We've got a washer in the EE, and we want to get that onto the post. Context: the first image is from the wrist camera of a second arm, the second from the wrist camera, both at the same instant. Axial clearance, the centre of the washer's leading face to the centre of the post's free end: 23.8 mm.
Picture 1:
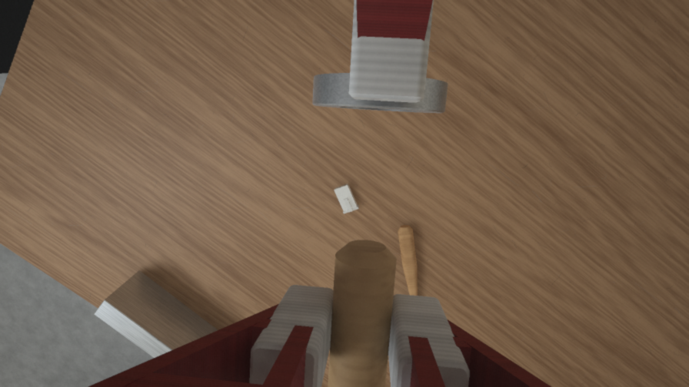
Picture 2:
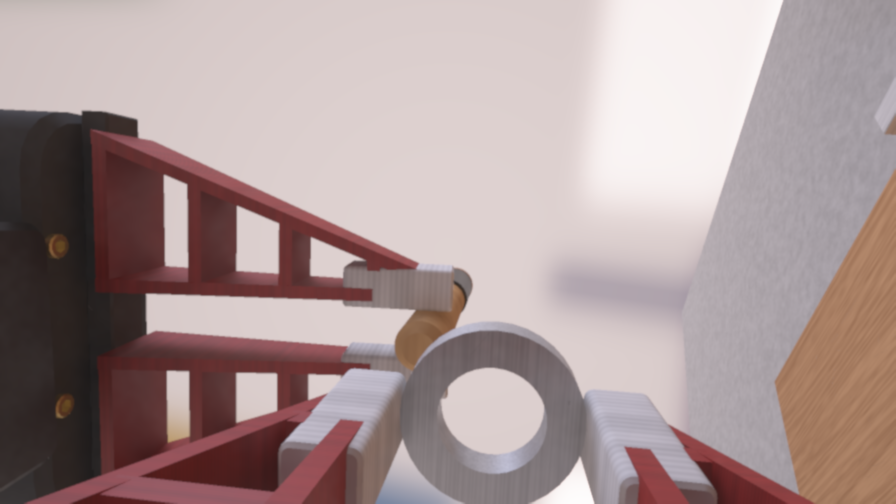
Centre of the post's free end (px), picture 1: (366, 245)
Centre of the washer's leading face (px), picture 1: (377, 109)
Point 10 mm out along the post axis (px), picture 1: (370, 190)
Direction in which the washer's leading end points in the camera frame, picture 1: [-0.06, 0.98, 0.20]
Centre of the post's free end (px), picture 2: (418, 349)
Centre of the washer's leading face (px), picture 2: (492, 405)
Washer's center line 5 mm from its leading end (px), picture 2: (491, 419)
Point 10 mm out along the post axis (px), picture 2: (409, 365)
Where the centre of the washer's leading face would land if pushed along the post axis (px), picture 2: (495, 357)
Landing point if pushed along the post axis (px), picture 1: (369, 222)
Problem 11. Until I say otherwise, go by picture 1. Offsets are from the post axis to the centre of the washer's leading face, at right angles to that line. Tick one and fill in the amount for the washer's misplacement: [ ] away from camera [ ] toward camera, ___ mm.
Away from camera, 15 mm
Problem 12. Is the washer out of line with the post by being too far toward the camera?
No
